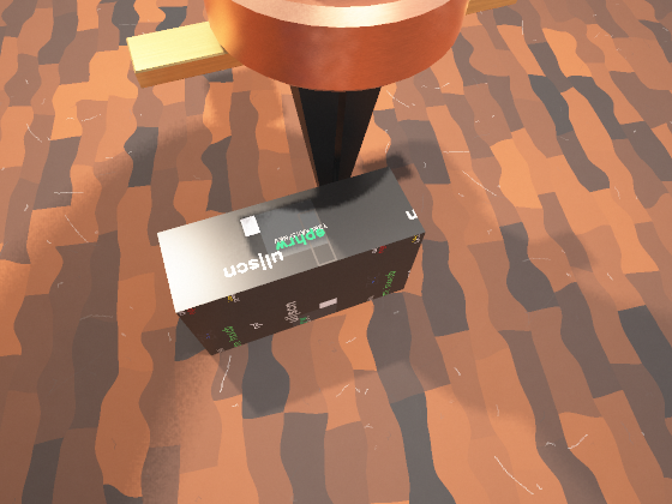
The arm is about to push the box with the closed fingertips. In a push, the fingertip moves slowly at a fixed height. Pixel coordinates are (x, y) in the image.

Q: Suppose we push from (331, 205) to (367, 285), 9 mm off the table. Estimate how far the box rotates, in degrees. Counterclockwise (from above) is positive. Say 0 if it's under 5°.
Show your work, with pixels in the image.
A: In the image, it goes mostly down.
The center of mass is at (296, 264). Projected to the push's height, it's at (298, 282).
The push's line passes right of the center of mass.
Pushing down, right of the center of mass, turns it clockwise.
Answer: -36
